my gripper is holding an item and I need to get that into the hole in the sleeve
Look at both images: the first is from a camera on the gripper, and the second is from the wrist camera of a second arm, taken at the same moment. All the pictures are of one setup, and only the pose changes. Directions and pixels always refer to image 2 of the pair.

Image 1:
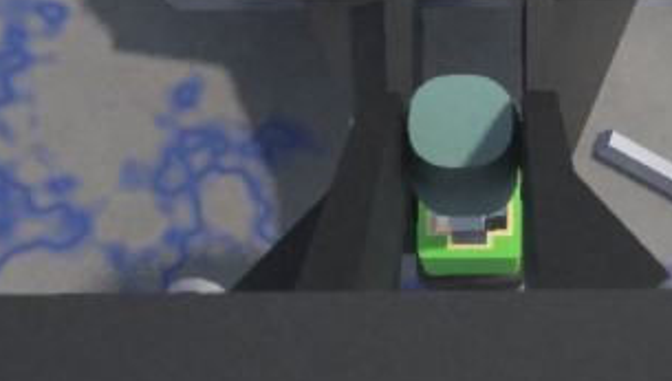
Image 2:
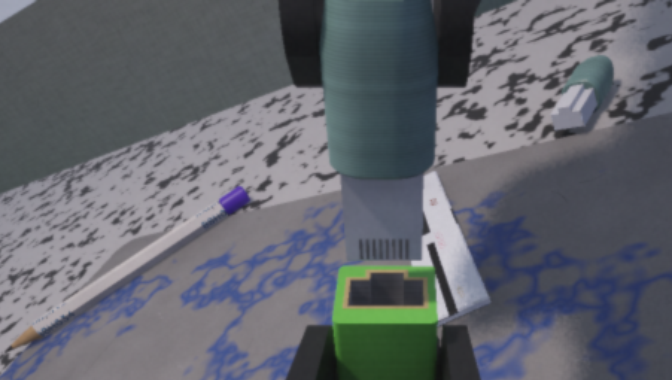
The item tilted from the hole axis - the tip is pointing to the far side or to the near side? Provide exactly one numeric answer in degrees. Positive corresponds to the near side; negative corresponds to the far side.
0
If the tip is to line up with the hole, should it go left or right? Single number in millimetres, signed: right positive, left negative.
0.0
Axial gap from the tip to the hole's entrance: 8.3 mm

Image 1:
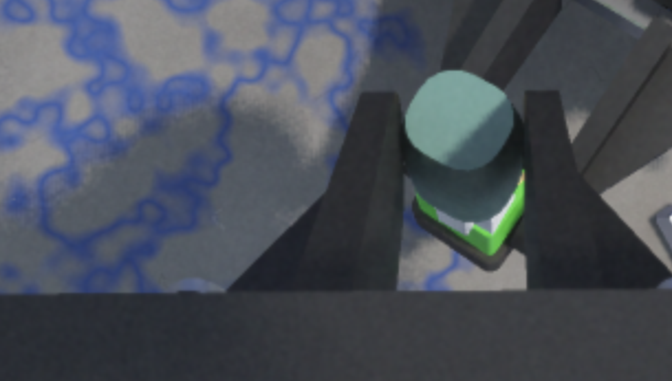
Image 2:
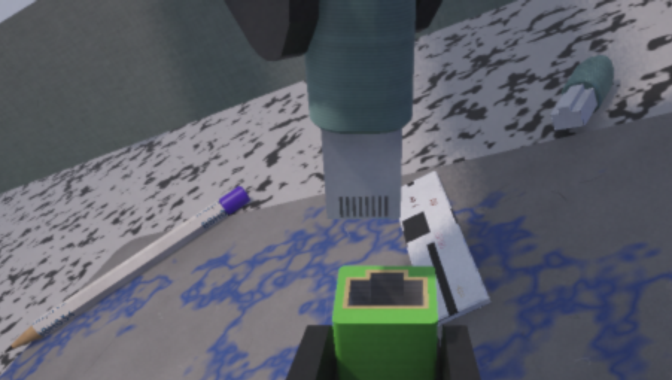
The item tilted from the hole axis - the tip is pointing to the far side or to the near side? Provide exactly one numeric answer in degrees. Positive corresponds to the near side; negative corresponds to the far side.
0
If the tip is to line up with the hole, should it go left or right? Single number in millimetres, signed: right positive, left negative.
3.1
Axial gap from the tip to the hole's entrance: 11.8 mm

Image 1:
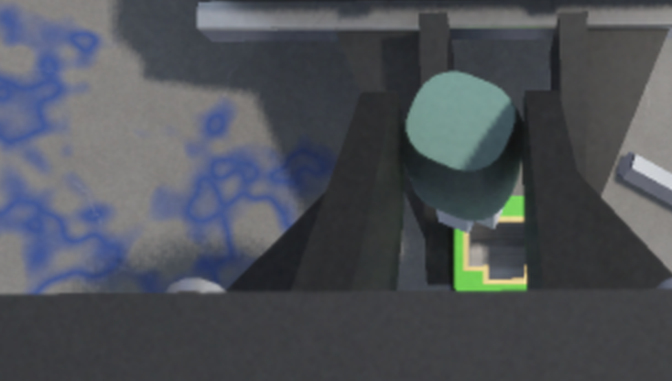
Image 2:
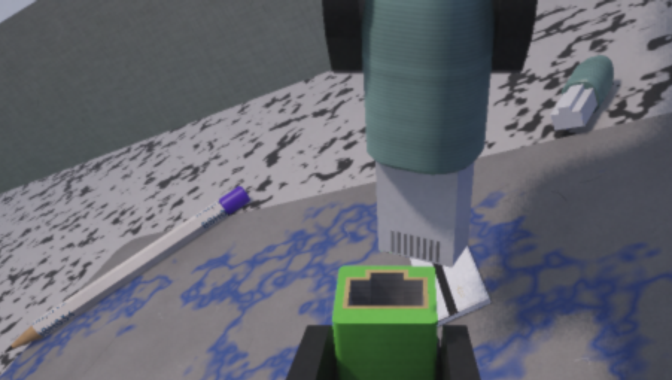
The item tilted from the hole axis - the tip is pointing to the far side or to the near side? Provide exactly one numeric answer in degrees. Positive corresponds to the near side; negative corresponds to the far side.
0
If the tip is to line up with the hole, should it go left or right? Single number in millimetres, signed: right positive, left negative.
-5.9
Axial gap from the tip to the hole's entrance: 11.7 mm

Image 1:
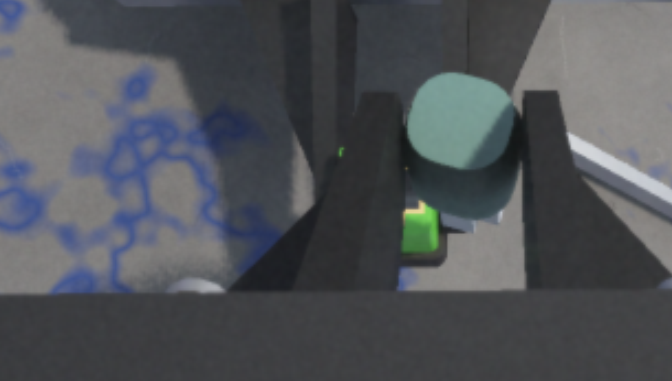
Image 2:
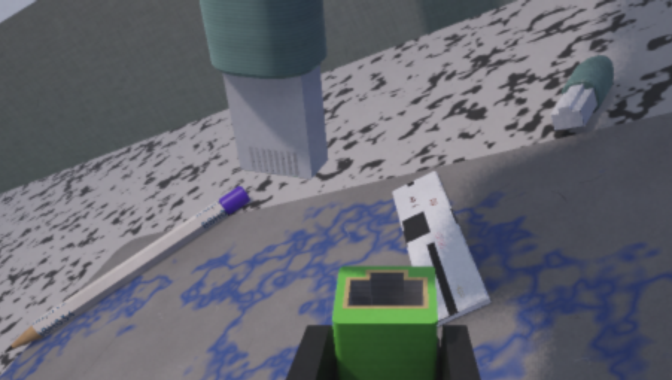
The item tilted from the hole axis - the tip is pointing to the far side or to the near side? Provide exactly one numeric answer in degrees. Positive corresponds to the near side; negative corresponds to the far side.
0
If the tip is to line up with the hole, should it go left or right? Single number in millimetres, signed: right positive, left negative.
14.3
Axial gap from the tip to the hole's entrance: 19.3 mm

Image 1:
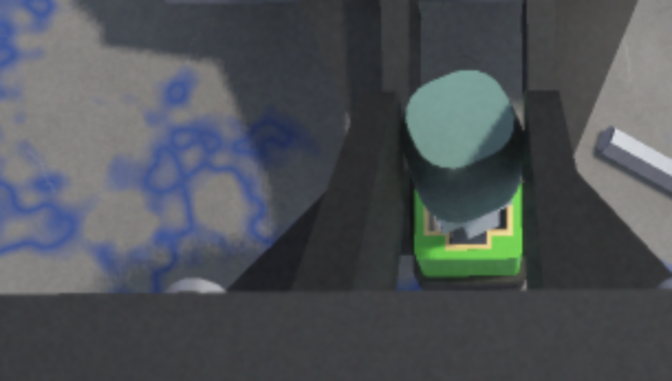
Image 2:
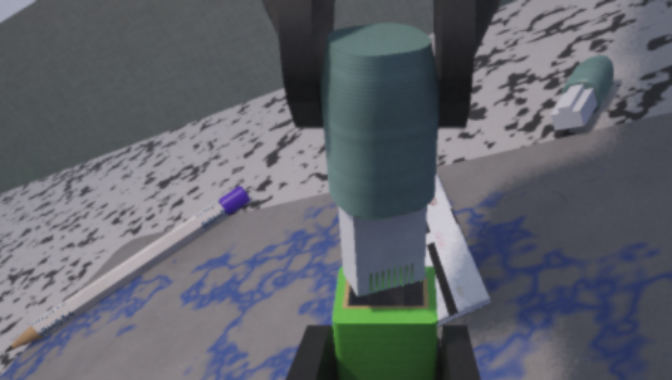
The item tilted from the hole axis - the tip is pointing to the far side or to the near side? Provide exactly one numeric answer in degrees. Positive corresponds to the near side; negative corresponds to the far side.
-2
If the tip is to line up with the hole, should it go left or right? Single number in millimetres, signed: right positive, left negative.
0.3
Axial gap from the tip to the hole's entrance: 3.2 mm
